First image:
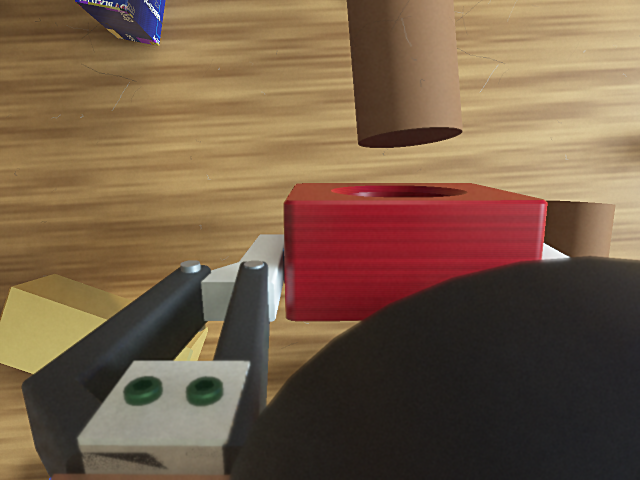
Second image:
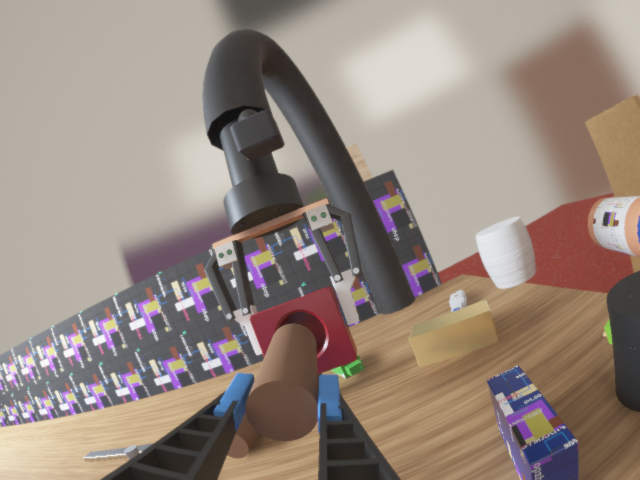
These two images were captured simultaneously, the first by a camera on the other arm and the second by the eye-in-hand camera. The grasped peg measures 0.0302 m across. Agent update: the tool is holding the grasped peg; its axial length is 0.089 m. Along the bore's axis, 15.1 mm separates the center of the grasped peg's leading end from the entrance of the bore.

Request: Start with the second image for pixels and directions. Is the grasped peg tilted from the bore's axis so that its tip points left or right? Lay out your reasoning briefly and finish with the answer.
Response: Tip at [293, 344]
50 mm back along its center line: [288, 375]
If it were straight, that would be at [275, 363]
The difference has a component of 12.5 px right
At about 1.88 px/mm, that's 12.5 / 1.88 = 6.6 mm
Its rear end leans asin(6.6 / 50) = 8° that way, so its tip points left
So: Left
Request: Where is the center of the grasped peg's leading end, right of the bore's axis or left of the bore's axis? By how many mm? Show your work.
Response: Tip at [293, 344], bore at [300, 336]
Gap along the axis ≈ 15.1 mm
Pushed straight in, it lands at [297, 340]
Its miss has a component of 3.2 px left
Scale that way ≈ 1.37 px/mm
Offset = 3.2 / 1.37 = 2.3 mm
So: Left, 2.3 mm
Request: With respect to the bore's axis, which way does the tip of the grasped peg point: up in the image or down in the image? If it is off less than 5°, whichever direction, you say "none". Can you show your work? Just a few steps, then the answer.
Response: Tip at [293, 344]
50 mm back along its center line: [288, 375]
If it were straight, that would be at [275, 363]
The difference has a component of 11.0 px down in the image
At about 1.8 px/mm, that's 11.0 / 1.8 = 6.1 mm
Its rear end leans asin(6.1 / 50) = 7° that way, so its tip points up in the image
So: Up
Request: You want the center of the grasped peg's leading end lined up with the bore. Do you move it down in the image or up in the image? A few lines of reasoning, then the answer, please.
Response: Tip at [293, 344], bore at [300, 336]
Gap along the axis ≈ 15.1 mm
Pushed straight in, it lands at [297, 340]
Its miss has a component of 4.3 px down in the image
Scale that way ≈ 1.35 px/mm
Offset = 4.3 / 1.35 = 3.2 mm
So: Up
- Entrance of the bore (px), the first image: [397, 190]
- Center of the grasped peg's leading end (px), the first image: [409, 138]
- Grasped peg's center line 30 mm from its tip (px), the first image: [401, 35]
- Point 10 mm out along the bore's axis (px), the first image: [398, 156]
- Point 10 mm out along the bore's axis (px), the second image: [298, 339]
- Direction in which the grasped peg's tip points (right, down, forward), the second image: [-0.02, 0.00, 1.00]
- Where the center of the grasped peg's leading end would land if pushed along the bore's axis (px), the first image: [407, 189]
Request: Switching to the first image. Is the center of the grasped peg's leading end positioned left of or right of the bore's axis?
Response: Right
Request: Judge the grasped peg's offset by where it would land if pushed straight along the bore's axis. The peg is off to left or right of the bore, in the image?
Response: Right
